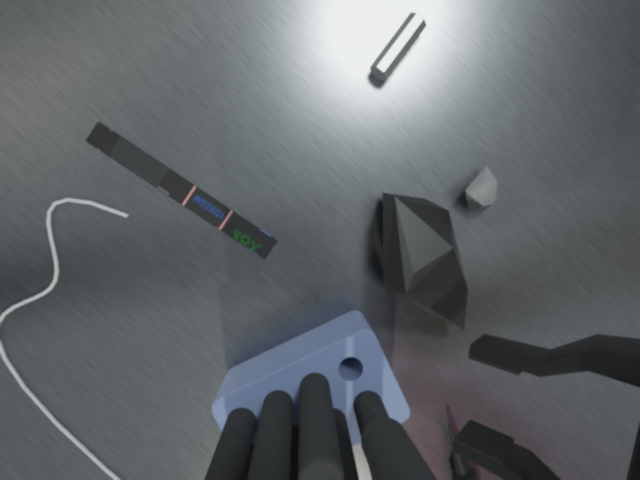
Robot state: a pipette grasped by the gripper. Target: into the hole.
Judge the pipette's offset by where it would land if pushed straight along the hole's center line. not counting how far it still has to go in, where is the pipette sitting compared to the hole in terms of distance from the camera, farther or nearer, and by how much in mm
nearer, 3 mm
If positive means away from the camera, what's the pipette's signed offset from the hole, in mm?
-3 mm
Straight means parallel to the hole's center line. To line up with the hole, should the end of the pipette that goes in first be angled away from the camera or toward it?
toward
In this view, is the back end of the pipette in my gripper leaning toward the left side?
No
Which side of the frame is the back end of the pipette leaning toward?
Right
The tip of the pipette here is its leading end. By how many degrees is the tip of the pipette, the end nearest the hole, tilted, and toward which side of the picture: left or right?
4° to the left
